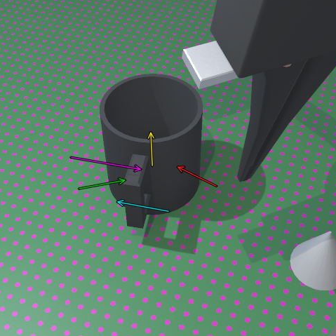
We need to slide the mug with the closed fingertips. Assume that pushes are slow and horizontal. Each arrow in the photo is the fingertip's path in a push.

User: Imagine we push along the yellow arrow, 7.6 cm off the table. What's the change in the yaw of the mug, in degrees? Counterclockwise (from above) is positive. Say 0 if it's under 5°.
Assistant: 0
